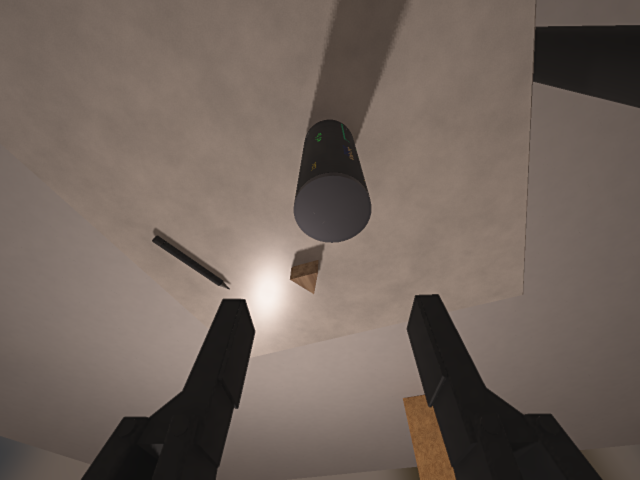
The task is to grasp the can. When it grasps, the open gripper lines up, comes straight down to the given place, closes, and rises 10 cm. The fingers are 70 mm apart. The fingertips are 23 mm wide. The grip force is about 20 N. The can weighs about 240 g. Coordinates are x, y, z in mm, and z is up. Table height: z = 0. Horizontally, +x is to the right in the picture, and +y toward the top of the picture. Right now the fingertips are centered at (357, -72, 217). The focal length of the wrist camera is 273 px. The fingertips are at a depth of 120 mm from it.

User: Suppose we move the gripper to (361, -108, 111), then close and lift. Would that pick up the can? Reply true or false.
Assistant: false

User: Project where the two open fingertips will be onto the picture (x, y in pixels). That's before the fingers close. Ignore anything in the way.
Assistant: (288, 236) and (373, 234)

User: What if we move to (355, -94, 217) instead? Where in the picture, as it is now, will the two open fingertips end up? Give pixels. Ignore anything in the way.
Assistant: (254, 342) and (398, 340)

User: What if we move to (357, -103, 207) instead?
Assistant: (263, 335) and (393, 333)
